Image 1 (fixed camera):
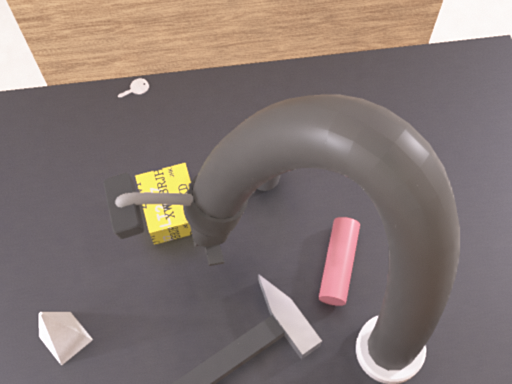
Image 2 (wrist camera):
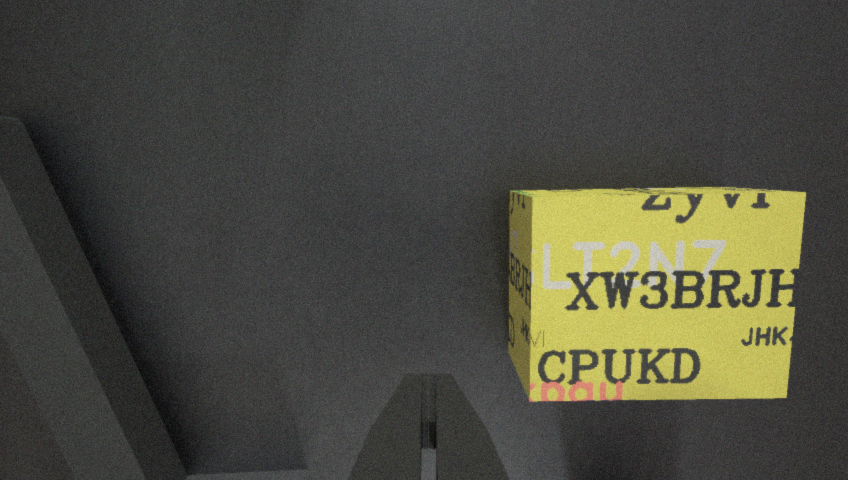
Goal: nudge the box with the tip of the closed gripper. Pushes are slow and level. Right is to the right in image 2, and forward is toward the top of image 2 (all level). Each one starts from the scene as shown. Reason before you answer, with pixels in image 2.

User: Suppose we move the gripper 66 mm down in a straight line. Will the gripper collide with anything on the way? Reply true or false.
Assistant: Path of the gripper's tip: [428, 385] to [428, 322]
Height above the table: 61 mm to -5 mm
After 60 mm, a finger hits the table at [425, 336].
Answer: true

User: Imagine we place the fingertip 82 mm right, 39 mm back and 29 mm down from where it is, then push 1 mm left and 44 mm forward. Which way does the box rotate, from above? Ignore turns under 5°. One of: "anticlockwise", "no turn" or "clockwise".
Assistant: Center of mass: [634, 284]
Path: [636, 447] to [641, 340]
The line of the push goes through the center of mass.
That leaves almost no lever to turn it.
Answer: no turn
